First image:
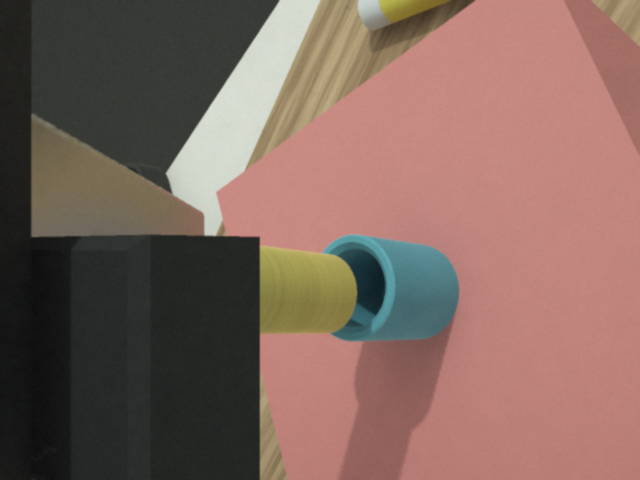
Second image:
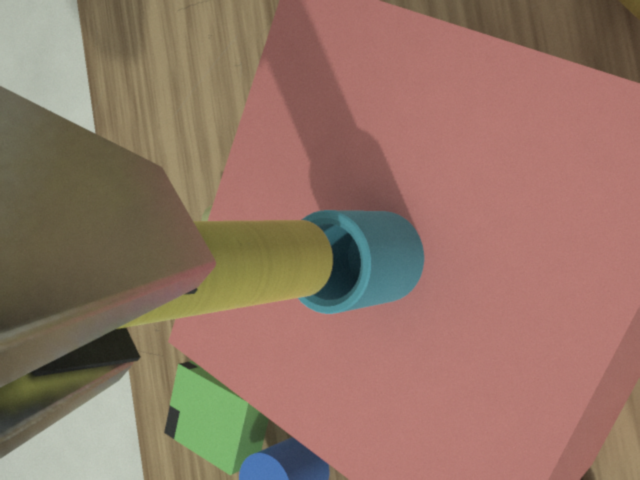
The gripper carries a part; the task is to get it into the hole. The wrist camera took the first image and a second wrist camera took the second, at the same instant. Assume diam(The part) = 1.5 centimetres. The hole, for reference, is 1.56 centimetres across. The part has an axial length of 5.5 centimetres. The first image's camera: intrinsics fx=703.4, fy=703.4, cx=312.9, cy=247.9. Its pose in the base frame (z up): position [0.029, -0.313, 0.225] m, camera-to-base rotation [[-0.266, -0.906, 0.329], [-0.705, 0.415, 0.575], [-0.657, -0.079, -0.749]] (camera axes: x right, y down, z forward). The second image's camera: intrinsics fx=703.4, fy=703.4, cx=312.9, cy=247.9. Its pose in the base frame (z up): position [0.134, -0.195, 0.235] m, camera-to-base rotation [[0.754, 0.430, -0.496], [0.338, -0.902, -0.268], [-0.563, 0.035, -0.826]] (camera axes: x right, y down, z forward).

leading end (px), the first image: (325, 293)
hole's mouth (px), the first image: (349, 287)
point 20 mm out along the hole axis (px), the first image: (279, 283)
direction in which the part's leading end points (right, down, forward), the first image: [0.66, 0.09, 0.75]
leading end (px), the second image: (300, 258)
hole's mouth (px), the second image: (324, 262)
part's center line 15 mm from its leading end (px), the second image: (251, 262)
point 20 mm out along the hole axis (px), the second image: (263, 267)
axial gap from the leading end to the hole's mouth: 7.3 mm
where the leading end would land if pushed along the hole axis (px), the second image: (320, 256)
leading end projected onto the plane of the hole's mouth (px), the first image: (349, 294)
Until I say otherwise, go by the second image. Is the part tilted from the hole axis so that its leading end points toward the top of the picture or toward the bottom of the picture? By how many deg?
0°
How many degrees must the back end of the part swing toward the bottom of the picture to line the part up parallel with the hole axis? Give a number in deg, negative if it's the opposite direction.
0
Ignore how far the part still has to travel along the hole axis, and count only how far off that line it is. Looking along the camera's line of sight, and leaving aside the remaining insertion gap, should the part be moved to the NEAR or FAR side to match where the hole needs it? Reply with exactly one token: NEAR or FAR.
NEAR
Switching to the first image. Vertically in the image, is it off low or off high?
Low
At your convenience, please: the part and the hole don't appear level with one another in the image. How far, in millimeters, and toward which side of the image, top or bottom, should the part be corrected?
Toward the top, 1.5 mm
